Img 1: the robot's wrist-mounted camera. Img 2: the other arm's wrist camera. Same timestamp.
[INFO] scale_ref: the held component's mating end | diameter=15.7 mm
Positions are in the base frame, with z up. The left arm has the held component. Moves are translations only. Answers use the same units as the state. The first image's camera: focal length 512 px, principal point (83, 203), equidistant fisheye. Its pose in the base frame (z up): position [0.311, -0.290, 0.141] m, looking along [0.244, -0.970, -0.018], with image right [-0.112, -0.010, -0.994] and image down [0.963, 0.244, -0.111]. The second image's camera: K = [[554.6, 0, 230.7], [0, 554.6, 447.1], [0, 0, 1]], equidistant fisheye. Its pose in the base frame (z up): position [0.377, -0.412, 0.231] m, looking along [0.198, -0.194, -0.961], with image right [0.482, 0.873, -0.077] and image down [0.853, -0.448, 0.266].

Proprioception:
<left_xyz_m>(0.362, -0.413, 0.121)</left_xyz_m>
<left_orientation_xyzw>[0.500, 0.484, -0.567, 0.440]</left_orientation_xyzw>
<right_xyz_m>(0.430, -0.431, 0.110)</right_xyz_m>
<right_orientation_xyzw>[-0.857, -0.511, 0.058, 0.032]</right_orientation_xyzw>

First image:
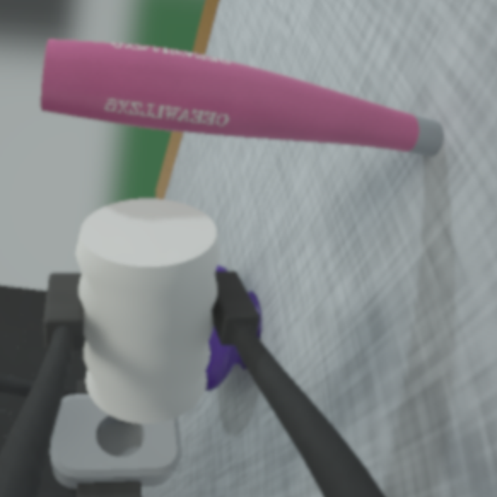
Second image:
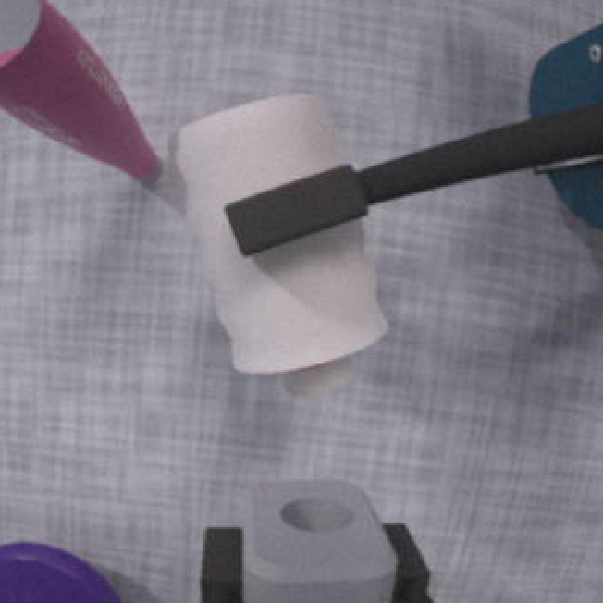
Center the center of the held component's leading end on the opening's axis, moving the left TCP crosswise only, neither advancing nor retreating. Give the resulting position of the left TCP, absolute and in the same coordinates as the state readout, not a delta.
(0.363, -0.413, 0.127)
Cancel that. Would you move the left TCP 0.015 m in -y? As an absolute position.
(0.362, -0.428, 0.121)
